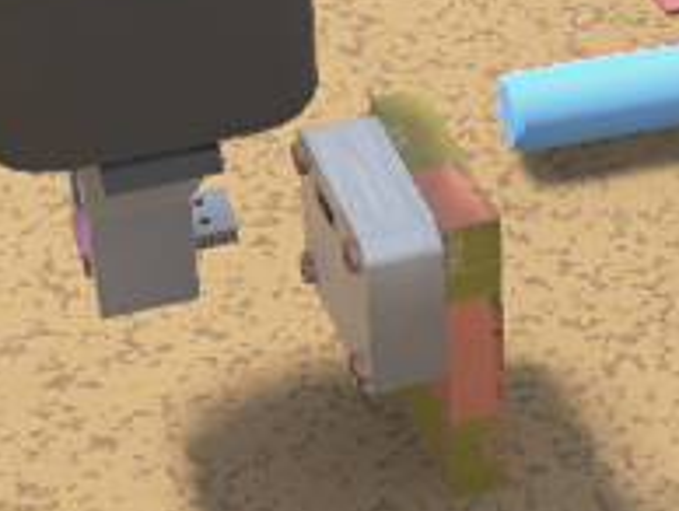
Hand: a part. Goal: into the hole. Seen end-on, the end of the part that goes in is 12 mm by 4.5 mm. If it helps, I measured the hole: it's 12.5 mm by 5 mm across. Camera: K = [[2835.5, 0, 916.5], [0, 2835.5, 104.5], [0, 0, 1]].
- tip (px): (231, 213)
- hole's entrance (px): (325, 206)
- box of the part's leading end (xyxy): [224, 184, 239, 242]
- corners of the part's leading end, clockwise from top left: (224, 184), (237, 226), (239, 242), (225, 200)
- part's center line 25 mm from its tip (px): (102, 240)
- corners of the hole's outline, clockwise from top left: (315, 179), (333, 214), (334, 234), (316, 199)
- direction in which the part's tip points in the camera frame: [0.92, -0.19, 0.34]
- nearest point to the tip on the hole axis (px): (240, 225)
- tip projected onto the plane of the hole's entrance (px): (315, 195)

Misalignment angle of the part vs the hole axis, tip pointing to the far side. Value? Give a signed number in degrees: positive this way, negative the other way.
-3.5

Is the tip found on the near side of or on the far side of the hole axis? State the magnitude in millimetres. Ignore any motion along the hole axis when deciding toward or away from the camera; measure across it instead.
Hard to tell from this view: somewhere between 4.0 mm to the near side and 10.0 mm to the far side. I'd look again from closer, or from another side.
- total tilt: 3.6°
